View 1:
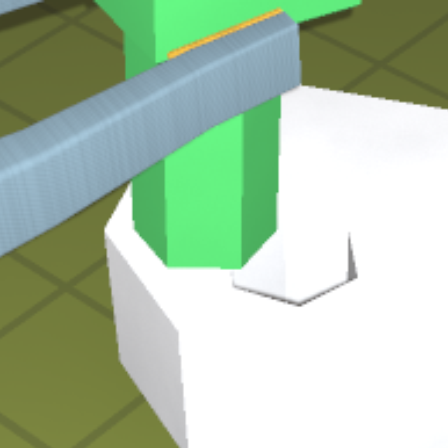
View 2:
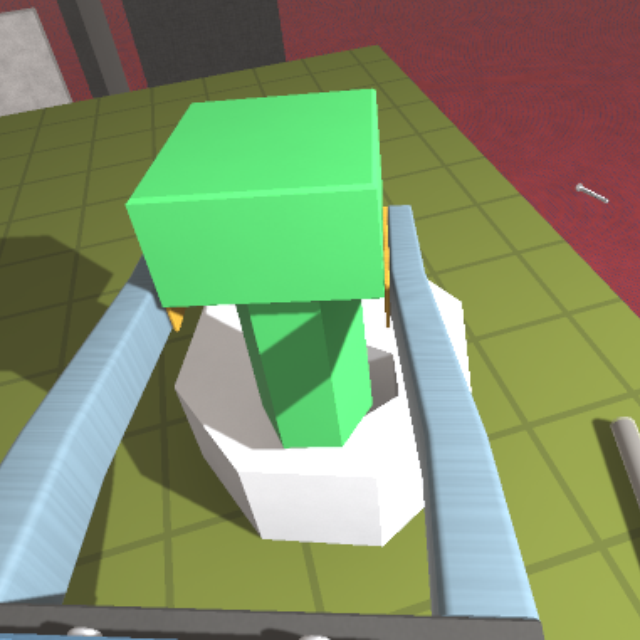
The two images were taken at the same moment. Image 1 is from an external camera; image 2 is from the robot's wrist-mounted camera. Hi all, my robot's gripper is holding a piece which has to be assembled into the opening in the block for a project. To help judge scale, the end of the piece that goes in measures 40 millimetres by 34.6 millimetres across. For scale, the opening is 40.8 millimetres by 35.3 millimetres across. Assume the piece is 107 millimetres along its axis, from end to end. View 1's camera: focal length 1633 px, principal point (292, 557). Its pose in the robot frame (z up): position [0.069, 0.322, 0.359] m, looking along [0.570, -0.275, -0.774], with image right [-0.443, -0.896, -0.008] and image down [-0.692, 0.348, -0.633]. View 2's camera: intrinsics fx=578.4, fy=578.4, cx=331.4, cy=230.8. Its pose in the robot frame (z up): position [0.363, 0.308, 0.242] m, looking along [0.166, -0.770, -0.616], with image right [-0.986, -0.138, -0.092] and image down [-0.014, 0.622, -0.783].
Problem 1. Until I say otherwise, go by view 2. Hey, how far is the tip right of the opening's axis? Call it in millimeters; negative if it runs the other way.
-14.7
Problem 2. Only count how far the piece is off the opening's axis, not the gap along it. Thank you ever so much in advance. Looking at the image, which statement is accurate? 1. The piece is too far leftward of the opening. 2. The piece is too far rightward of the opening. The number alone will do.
1
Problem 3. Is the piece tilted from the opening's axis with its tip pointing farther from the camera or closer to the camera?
Closer
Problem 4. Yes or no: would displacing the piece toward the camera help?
No
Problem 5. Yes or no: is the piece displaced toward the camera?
Yes
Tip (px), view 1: (205, 229)
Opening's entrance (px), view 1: (291, 258)
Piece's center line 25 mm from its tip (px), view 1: (204, 153)
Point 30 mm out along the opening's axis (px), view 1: (290, 173)
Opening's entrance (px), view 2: (352, 377)
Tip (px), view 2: (317, 405)
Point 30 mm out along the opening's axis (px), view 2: (346, 326)
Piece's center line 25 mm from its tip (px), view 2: (308, 357)
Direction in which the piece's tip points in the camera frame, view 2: [0.11, 0.82, 0.57]
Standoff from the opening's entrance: 11.9 mm
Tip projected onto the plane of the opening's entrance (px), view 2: (320, 424)
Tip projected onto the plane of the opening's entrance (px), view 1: (207, 262)
